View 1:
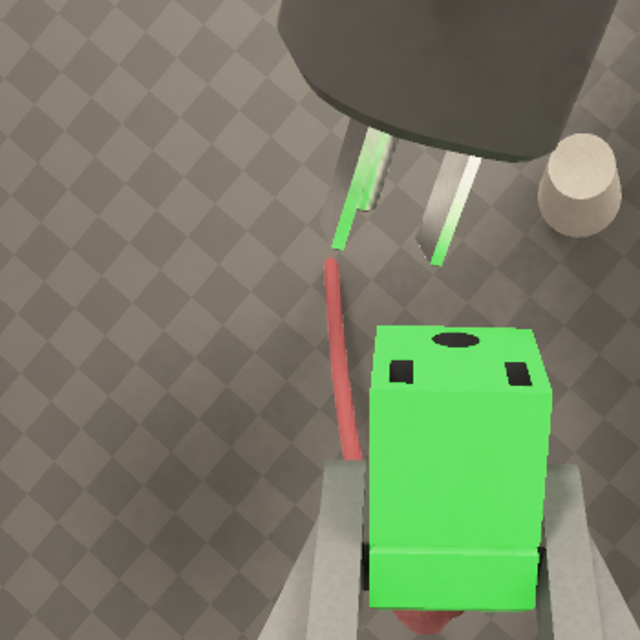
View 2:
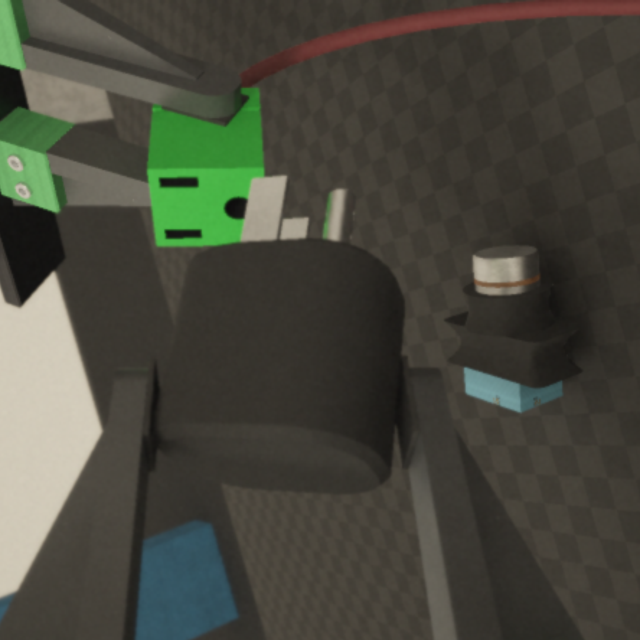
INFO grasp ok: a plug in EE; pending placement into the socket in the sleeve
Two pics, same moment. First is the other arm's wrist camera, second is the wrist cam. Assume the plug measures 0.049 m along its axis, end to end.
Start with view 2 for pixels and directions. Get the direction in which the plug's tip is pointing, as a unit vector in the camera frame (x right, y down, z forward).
[0.14, -0.91, 0.40]
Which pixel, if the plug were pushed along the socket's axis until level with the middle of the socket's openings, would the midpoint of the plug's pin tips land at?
[306, 161]
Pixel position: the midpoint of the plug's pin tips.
[310, 197]
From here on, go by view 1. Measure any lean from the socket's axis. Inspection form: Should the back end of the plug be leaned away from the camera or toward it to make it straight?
The back end should be leaned 11° away from the camera.
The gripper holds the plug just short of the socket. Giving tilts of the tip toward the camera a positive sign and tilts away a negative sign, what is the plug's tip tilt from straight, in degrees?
-11°
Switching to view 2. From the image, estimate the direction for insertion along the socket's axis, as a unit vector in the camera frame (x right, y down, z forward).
[-0.05, -0.76, 0.65]
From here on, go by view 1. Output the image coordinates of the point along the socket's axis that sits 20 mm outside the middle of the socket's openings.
[465, 176]
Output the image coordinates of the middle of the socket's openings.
[457, 356]
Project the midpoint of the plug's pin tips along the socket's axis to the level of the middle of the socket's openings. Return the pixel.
[368, 306]
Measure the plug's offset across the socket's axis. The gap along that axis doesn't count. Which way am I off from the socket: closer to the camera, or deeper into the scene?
Deeper into the scene.
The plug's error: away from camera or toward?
Away from the camera.
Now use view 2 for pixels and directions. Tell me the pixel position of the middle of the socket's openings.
[208, 208]
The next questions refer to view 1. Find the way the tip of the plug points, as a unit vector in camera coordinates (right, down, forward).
[-0.33, 0.78, 0.54]
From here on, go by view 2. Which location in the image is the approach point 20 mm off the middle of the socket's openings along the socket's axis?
[207, 282]
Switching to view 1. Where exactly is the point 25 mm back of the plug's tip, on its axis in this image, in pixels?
[434, 28]
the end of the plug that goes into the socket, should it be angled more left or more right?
right
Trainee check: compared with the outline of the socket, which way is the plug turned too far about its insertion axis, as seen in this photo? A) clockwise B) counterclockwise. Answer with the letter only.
B
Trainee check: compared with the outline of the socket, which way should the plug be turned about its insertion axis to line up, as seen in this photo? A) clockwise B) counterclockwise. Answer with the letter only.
A
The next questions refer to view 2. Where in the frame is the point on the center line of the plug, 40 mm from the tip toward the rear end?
[278, 412]
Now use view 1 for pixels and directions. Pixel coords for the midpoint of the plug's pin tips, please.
[369, 226]
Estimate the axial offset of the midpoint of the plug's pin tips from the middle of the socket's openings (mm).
10.3 mm
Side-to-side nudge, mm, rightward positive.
10.9 mm
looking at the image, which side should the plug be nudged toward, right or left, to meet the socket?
right
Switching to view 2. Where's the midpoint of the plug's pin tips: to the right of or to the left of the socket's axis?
Right
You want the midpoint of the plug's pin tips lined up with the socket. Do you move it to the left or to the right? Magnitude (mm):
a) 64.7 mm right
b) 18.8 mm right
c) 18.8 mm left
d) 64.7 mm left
c
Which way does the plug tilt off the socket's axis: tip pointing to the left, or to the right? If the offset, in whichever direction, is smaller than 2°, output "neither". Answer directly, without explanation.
Right
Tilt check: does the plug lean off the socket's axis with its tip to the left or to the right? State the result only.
Right
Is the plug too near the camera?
Yes
